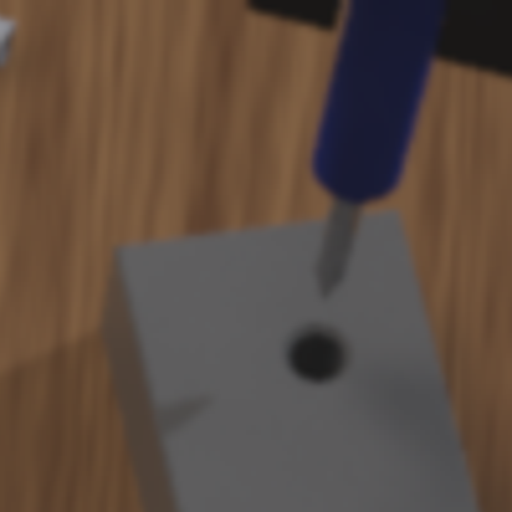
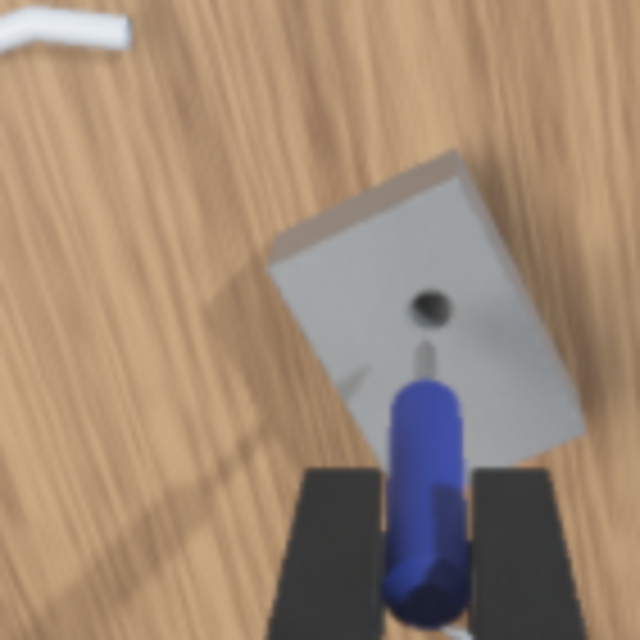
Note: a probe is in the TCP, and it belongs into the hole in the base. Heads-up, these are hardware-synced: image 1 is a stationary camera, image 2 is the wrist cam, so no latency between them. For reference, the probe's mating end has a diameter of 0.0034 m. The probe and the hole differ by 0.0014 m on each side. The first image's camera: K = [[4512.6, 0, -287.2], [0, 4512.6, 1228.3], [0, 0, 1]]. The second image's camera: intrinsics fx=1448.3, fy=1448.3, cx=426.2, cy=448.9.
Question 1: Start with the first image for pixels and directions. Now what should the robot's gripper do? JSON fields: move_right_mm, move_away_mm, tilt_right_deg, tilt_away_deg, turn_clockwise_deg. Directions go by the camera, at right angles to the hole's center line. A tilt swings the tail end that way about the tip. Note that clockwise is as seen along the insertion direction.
{"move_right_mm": 0.8, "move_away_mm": -0.1, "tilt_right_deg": 0, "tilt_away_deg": 1, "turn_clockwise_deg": 0}
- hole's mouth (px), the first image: (317, 354)
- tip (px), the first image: (324, 297)
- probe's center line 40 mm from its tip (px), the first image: (382, 65)
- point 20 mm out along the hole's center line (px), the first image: (344, 246)
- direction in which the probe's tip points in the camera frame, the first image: [-0.01, 0.37, 0.93]
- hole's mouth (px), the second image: (430, 312)
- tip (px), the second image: (425, 339)
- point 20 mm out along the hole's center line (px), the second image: (431, 367)
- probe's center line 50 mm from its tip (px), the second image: (426, 514)
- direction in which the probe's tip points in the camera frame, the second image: [0.00, -0.47, 0.88]
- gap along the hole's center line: 10 mm
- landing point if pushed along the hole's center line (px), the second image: (425, 312)
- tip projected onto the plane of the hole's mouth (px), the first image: (310, 351)
